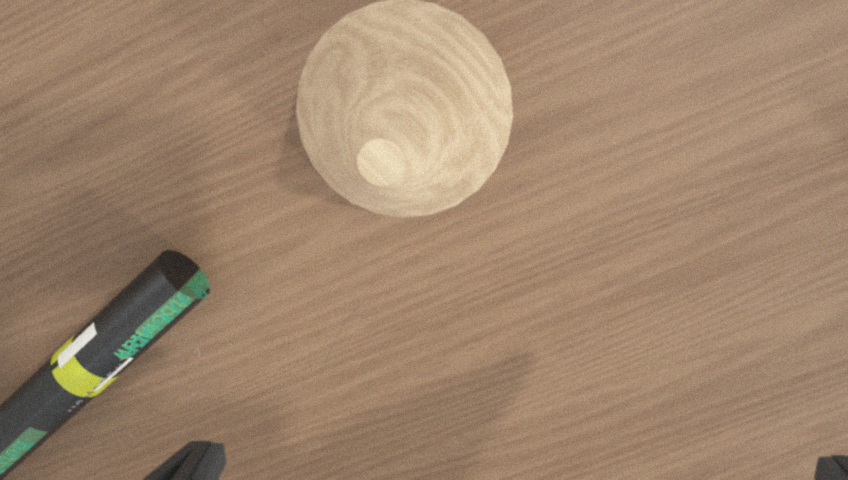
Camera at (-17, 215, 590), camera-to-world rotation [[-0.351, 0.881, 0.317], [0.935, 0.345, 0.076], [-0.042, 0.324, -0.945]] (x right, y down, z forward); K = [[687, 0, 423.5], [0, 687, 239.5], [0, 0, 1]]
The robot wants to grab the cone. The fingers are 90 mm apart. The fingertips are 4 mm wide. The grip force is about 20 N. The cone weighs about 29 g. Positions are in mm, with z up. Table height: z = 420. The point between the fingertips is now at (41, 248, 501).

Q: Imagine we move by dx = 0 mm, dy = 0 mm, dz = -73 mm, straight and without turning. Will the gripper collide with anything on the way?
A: No.

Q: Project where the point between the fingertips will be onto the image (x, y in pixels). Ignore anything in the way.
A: (491, 279)

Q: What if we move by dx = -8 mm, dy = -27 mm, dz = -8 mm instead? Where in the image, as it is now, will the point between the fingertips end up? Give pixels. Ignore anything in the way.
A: (370, 332)

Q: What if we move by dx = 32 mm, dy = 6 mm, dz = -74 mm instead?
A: (465, 387)

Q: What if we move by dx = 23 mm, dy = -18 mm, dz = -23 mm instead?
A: (373, 447)

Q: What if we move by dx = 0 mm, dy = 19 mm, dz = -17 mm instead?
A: (606, 433)

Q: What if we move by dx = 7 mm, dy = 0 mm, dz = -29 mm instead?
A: (489, 393)
